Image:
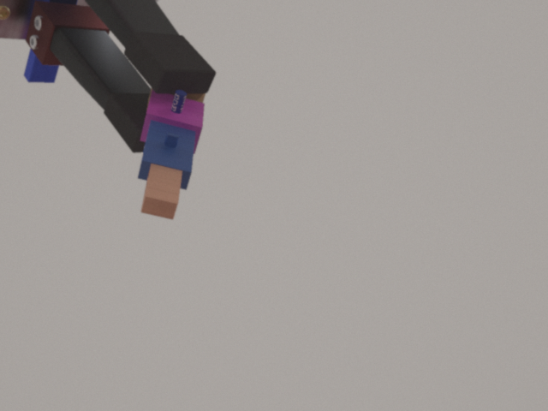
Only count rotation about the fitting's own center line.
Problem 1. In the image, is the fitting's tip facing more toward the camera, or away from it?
Toward
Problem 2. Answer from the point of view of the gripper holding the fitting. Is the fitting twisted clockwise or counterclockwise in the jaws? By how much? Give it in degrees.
Clockwise, 6°
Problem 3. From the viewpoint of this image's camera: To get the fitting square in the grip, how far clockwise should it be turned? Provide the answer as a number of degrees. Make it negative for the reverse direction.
6
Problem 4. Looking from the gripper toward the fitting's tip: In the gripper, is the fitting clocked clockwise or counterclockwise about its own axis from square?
Clockwise
